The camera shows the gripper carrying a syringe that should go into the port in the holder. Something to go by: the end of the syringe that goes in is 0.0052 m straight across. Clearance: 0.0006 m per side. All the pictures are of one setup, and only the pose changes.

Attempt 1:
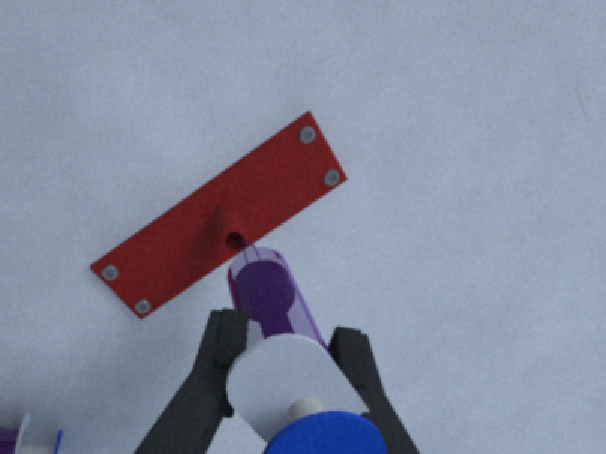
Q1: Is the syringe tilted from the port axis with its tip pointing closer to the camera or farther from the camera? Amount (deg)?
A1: 0°
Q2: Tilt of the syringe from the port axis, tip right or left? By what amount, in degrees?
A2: 0°
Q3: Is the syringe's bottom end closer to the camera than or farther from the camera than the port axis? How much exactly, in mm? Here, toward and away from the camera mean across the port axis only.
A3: 2.4 mm farther

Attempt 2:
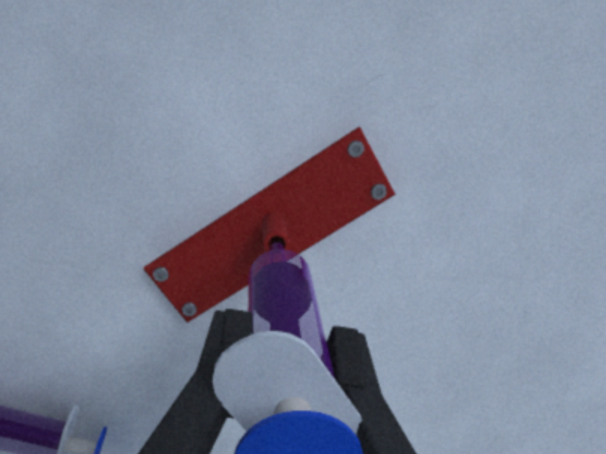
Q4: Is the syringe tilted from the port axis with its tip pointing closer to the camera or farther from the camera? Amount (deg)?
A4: 3° closer
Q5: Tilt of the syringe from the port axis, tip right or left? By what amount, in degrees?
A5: 1° right

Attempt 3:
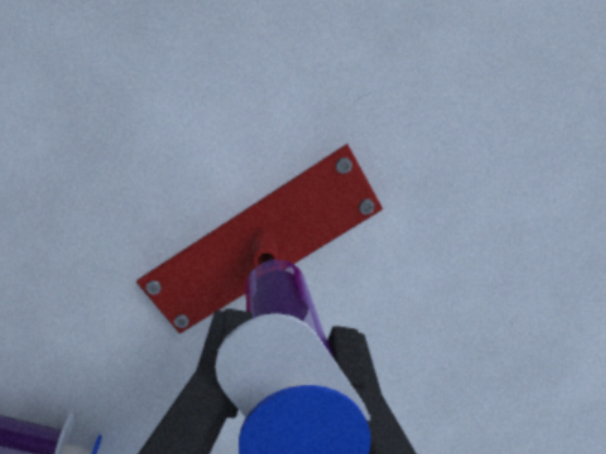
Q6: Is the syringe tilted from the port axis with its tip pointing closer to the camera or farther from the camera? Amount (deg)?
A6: 3° farther
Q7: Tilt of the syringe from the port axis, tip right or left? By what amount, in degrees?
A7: 1° left
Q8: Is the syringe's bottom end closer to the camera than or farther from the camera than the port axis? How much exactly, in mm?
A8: 0.4 mm closer

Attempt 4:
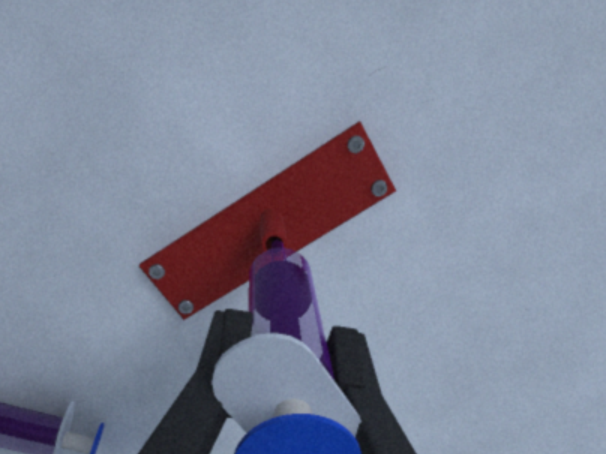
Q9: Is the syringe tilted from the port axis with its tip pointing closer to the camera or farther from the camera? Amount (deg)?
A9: 2° closer
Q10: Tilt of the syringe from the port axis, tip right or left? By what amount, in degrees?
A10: 1° right
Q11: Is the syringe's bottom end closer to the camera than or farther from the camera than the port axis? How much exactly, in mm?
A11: 0.6 mm farther

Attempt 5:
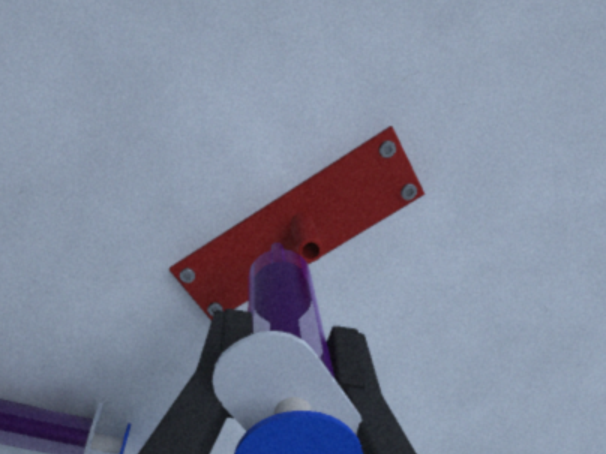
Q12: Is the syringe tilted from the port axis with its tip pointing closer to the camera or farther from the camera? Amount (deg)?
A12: 1° farther
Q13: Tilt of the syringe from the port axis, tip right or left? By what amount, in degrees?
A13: 2° right
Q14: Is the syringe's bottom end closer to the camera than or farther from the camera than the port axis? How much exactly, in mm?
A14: 4.2 mm closer
